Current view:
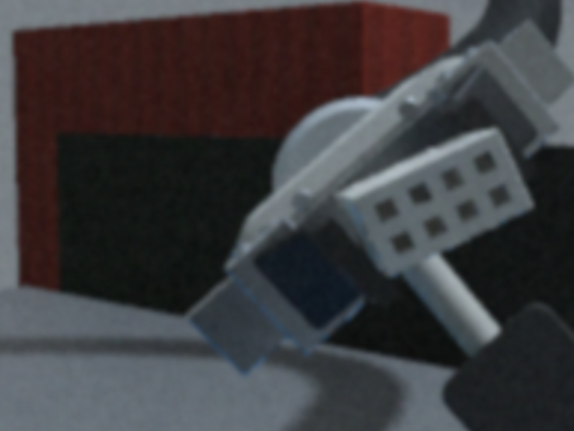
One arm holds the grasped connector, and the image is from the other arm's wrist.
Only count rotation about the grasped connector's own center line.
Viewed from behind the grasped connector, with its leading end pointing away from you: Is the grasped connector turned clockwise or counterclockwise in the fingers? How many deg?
Counterclockwise, 16.0 deg
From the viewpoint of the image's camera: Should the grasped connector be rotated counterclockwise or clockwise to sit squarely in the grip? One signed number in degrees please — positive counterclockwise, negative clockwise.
+16.0
